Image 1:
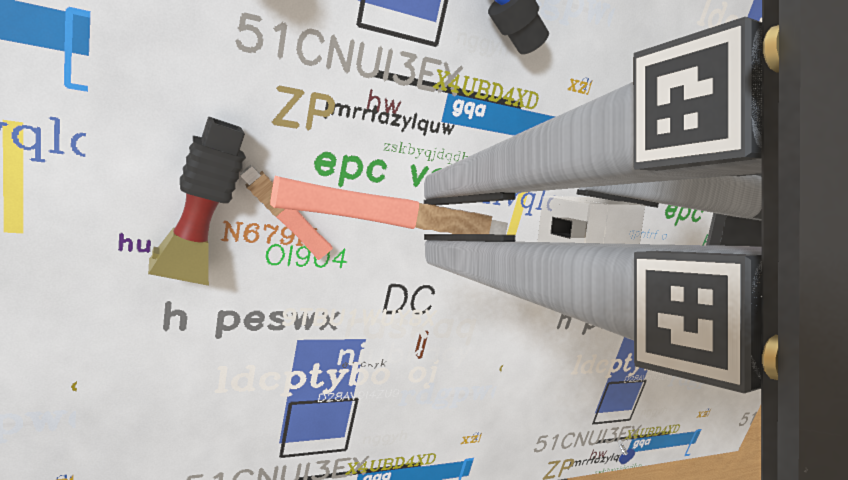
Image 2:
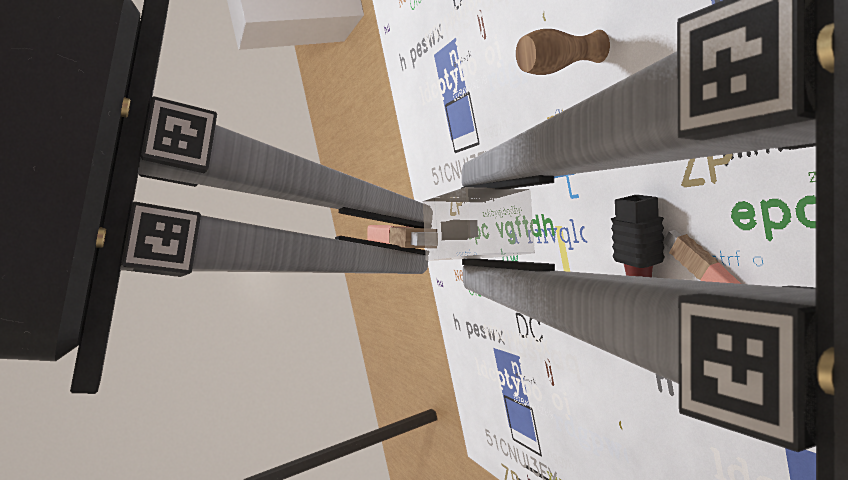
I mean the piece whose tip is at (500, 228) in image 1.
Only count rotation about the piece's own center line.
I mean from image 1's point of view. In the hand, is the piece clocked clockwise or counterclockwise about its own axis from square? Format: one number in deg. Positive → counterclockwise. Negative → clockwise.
-7.3

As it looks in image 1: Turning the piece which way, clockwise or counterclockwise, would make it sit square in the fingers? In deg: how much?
Counterclockwise, 7.3 degrees
